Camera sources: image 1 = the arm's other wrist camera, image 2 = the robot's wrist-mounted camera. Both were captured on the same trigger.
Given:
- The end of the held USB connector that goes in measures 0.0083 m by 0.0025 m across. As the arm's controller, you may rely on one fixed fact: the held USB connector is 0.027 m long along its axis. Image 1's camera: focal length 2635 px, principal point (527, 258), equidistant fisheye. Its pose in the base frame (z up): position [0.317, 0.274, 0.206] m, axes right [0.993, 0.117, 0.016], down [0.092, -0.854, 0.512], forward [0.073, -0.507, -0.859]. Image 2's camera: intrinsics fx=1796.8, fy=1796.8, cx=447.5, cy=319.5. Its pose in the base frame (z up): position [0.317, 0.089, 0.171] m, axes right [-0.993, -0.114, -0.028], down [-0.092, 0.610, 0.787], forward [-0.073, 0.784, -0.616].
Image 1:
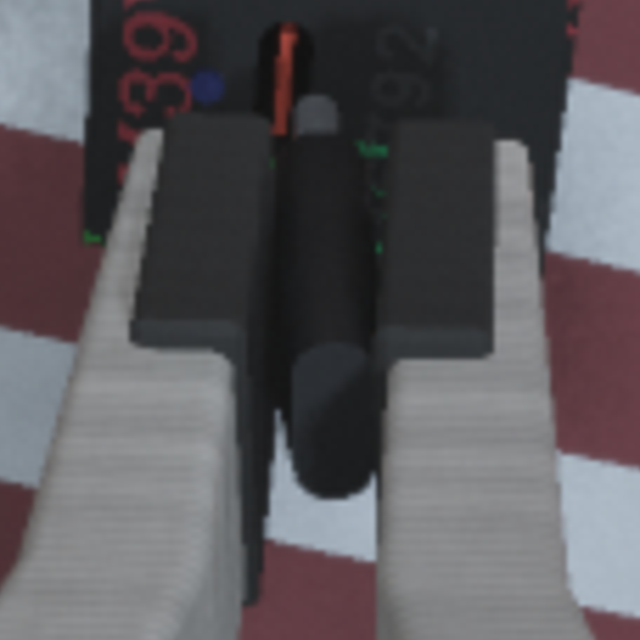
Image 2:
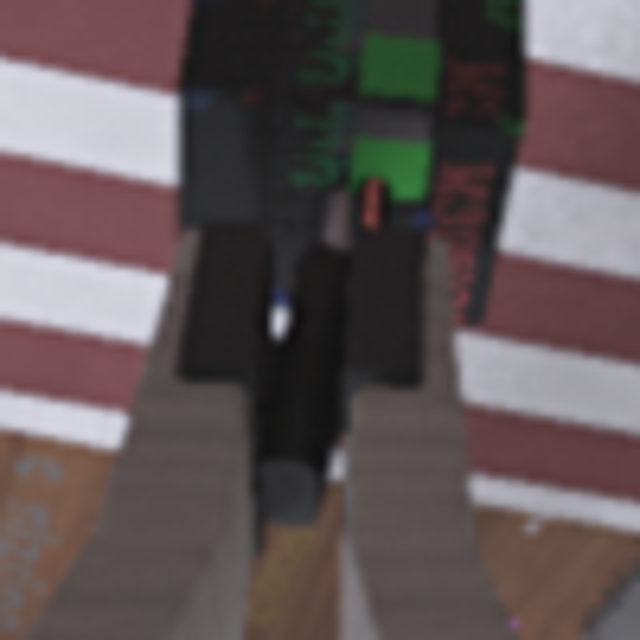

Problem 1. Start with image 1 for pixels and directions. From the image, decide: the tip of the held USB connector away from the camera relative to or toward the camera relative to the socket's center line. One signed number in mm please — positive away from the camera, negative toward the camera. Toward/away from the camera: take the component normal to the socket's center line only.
2.1
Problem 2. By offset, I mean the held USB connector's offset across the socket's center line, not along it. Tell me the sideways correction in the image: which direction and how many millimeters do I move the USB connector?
Left, 2.4 mm
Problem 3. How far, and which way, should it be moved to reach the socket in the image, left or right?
2.4 mm left
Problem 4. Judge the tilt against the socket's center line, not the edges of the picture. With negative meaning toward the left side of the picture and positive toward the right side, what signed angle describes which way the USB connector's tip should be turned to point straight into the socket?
+5°
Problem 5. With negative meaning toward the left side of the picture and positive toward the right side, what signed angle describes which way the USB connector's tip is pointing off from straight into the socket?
-5°
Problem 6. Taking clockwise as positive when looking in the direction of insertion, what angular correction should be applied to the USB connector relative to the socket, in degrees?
5°
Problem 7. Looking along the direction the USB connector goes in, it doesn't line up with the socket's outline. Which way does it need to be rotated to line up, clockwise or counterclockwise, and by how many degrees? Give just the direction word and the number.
clockwise 5
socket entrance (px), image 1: (282, 91)
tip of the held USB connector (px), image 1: (316, 157)
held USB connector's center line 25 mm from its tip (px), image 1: (332, 402)
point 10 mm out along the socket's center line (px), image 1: (270, 175)
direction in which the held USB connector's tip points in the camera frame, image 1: [-0.10, -0.51, 0.85]
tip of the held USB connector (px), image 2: (343, 222)
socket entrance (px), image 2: (371, 211)
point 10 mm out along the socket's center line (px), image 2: (364, 303)
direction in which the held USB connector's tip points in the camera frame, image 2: [0.11, -0.78, 0.62]
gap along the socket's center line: 3.5 mm
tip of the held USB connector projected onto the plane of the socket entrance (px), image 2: (345, 191)
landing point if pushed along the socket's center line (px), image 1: (319, 128)
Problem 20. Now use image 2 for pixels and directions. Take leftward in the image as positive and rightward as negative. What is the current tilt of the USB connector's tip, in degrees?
-5°
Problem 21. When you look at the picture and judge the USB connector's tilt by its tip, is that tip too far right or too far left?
The tip is too far right.
